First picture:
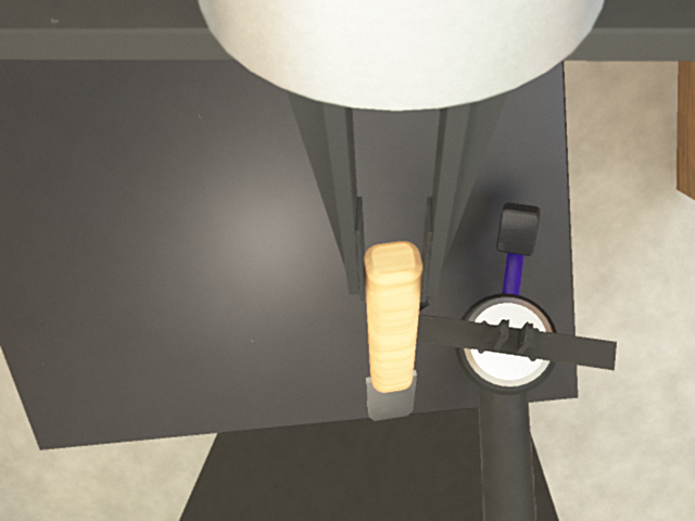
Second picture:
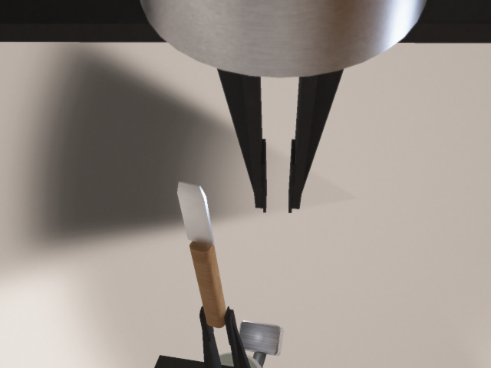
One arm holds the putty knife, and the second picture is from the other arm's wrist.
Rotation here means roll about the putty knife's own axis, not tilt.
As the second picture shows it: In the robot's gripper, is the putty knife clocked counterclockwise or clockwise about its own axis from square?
clockwise

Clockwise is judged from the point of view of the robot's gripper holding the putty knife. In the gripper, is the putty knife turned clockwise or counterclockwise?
counterclockwise

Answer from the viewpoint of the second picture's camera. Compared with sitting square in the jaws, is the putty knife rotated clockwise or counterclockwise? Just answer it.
clockwise

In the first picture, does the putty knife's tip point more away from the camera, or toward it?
away
